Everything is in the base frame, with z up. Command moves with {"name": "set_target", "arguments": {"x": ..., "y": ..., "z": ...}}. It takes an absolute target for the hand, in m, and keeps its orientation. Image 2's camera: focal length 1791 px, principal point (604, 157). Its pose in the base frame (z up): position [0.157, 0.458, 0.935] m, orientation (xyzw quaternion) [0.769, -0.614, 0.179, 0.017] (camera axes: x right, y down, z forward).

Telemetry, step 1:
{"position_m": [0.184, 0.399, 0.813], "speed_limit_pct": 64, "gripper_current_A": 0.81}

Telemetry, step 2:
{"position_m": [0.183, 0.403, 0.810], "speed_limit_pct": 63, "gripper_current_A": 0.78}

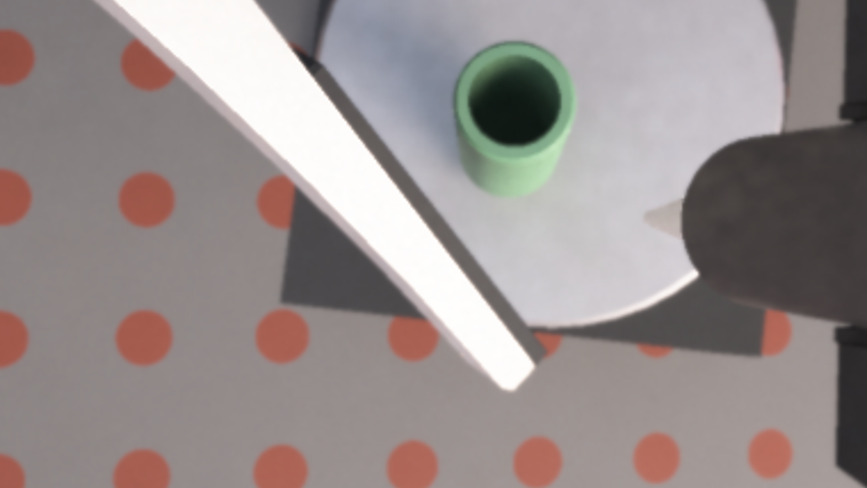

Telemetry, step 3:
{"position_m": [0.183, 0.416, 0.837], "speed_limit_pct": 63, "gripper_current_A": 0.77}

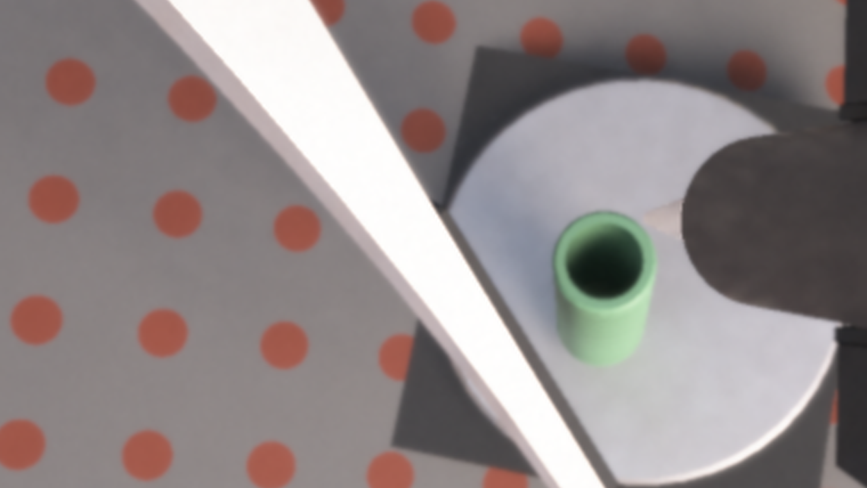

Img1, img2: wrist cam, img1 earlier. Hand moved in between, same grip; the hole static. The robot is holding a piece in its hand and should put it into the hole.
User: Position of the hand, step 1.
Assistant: [0.184, 0.399, 0.813]

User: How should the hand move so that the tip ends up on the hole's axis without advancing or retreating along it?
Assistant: {"name": "set_target", "arguments": {"x": 0.186, "y": 0.420, "z": 0.836}}

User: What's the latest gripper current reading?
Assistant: 0.77 A
